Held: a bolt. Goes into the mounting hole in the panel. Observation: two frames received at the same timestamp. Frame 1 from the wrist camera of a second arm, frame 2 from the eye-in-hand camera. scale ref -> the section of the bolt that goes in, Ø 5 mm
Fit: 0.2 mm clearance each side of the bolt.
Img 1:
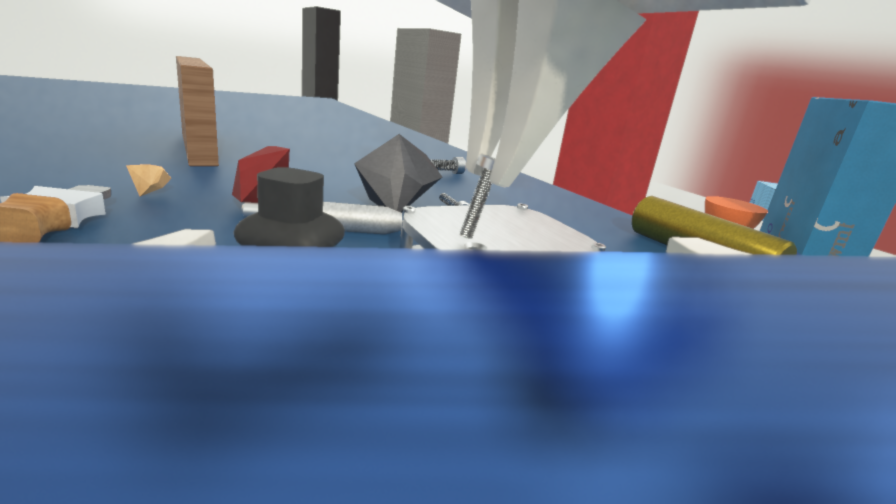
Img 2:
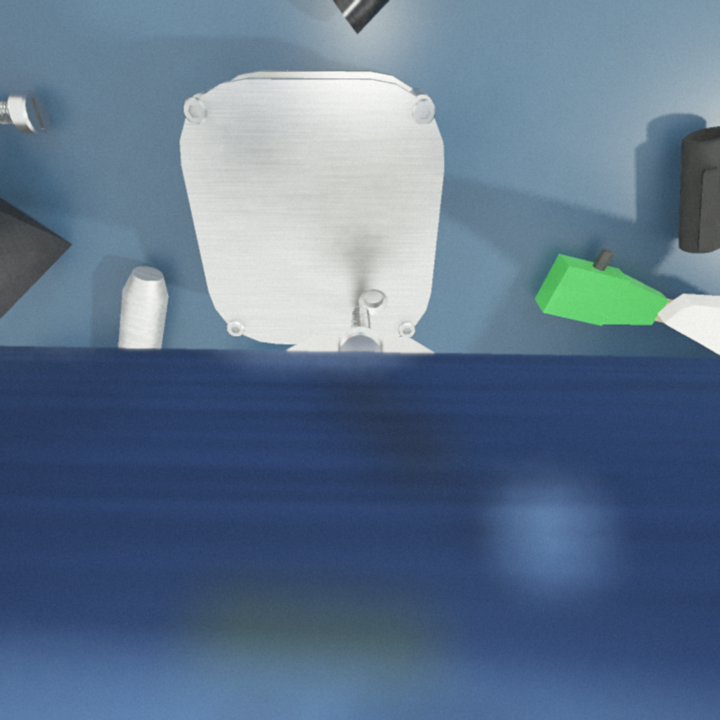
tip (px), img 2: [360, 314]
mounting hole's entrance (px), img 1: [475, 246]
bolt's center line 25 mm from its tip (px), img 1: [492, 163]
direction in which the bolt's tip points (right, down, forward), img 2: [0.01, -0.39, 0.92]

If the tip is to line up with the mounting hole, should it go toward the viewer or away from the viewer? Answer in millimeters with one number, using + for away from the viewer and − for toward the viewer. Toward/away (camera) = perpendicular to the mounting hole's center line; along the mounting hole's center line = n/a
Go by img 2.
-2.4
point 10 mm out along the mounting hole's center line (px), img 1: [480, 217]
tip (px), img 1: [465, 236]
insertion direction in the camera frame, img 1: [-0.12, 0.92, 0.37]

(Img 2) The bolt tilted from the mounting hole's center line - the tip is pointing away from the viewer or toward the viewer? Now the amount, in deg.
away, 14°

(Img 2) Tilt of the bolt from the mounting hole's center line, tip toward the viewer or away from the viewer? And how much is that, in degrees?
away, 14°
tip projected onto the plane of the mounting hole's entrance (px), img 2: [361, 309]
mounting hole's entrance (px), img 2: [373, 301]
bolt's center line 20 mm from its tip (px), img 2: [360, 342]
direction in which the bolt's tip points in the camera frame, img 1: [-0.32, 0.91, 0.26]
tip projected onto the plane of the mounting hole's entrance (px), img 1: [464, 243]

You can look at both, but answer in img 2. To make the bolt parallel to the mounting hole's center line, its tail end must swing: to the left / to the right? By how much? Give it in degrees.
0°
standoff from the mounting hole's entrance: 2.4 mm

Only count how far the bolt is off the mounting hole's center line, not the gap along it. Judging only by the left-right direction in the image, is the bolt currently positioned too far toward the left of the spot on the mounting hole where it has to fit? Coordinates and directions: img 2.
Yes
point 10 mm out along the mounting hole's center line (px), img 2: [374, 322]

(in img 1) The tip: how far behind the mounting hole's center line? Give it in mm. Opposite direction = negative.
1.5
